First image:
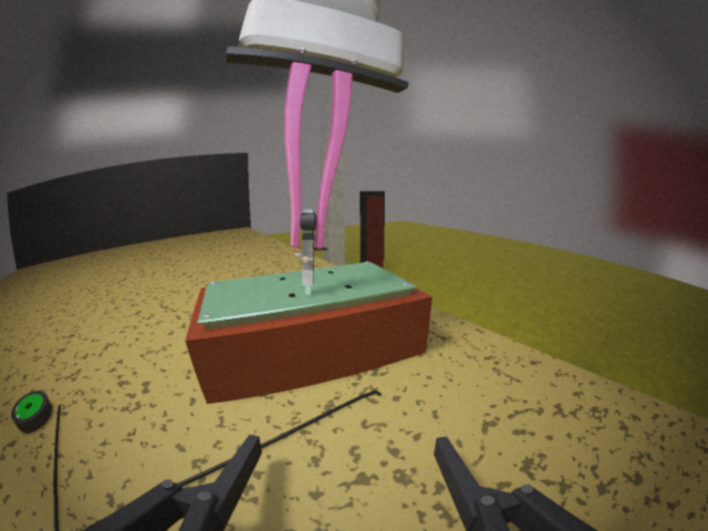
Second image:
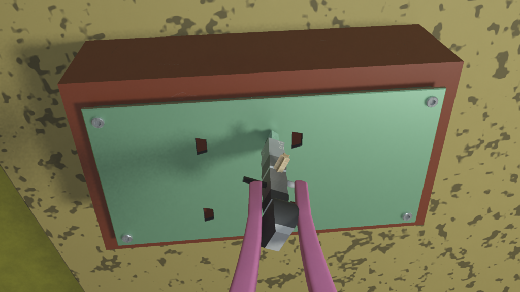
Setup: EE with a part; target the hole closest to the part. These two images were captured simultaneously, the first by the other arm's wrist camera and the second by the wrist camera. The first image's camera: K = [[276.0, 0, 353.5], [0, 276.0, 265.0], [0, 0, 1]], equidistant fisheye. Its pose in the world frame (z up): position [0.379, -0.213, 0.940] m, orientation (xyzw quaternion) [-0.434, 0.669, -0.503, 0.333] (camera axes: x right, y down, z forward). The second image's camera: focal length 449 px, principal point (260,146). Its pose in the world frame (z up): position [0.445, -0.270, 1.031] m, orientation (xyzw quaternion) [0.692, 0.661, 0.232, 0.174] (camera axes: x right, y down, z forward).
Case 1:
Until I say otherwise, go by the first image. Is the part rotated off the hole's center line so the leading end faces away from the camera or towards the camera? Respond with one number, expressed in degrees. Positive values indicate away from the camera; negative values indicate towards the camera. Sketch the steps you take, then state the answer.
If it were straight, the part would be seen about 69° from end-on
It's seen about 76° from end-on
Its back end leans 76 - 69 = 7° away from the camera, so its leading end points towards the camera
Answer: -7
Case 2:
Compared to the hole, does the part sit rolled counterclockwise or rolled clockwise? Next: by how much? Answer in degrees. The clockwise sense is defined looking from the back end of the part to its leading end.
23° clockwise
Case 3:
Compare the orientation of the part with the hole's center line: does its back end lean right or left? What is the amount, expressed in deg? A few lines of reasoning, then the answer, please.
Leading end at (308,293)
50 mm back along its center line: (308,217)
If it were straight, that would be at (304,217)
The difference has a component of 4.7 px right
At about 1.58 px/mm, that's 4.7 / 1.58 = 3.0 mm
Its back end leans asin(3.0 / 50) = 3° that way, so its leading end points left
Answer: 3° right
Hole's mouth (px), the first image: (292,295)
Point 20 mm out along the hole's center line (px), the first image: (289,266)
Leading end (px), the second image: (272,137)
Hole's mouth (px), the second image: (297,139)
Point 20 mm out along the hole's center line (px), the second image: (305,167)
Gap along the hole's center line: 0.7 mm
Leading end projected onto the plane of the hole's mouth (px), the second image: (271,136)
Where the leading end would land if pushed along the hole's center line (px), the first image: (308,294)
